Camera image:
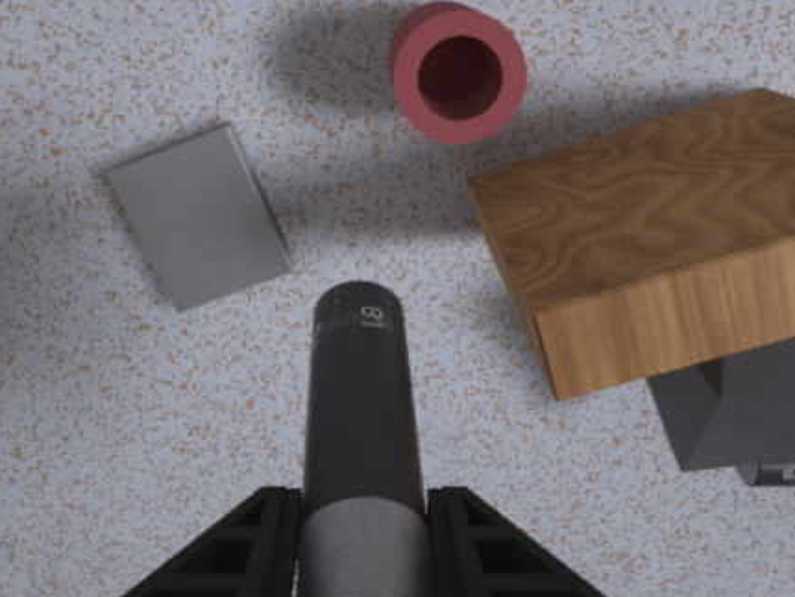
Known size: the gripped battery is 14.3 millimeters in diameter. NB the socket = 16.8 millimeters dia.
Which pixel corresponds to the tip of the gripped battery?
(358, 315)
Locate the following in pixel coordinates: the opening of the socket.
(460, 78)
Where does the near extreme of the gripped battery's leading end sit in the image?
(346, 280)
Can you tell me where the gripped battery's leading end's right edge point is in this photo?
(402, 306)
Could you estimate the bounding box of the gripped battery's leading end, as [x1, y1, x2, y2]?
[312, 278, 403, 350]
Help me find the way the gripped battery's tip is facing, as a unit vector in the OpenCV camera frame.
[-0.02, -0.48, 0.88]
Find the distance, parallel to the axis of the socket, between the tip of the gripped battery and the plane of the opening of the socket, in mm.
Unclear when looking along the axis: probably 33 to 49 mm. A look from the side would settle it.
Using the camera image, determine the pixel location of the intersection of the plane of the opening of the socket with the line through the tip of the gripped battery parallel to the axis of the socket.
(358, 225)
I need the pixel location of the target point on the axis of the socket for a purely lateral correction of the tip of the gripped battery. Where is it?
(496, 123)
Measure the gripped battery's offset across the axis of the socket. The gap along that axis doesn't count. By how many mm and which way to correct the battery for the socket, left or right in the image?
26.8 mm right
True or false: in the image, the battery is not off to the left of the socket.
False
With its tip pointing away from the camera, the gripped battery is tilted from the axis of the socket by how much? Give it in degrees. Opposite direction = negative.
-11
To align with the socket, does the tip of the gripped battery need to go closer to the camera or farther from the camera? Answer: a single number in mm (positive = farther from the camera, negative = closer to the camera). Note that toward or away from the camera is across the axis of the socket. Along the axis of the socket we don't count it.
-25.0
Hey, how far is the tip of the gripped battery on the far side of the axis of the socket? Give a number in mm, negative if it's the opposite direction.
25.0
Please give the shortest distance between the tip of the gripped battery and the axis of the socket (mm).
36.7
